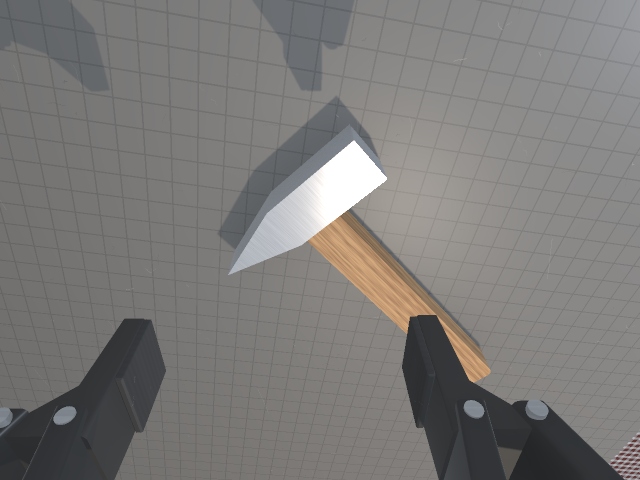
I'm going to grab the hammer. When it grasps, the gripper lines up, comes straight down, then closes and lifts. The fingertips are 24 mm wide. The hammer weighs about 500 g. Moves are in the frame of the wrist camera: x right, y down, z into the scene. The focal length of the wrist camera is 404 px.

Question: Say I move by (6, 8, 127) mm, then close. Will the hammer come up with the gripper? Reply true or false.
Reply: false

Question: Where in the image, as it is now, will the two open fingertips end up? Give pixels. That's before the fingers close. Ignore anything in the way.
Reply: (248, 306) and (373, 304)

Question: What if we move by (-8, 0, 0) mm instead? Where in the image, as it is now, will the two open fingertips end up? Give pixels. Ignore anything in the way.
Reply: (135, 345) and (381, 342)
